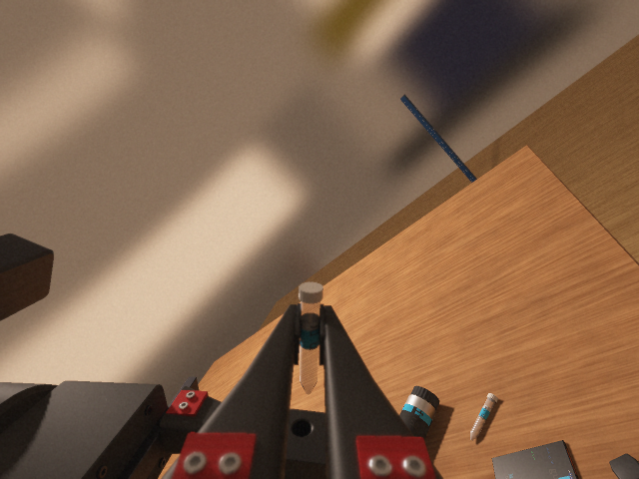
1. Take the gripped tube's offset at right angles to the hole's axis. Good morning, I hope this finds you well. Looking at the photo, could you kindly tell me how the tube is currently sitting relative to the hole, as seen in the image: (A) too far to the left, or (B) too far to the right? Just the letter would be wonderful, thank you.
B
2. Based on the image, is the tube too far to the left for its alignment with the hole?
No
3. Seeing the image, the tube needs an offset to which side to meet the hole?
The left
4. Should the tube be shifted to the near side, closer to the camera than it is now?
Yes
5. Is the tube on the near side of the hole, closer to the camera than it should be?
No
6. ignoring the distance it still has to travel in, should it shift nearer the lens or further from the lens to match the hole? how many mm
nearer the lens, 11.7 mm
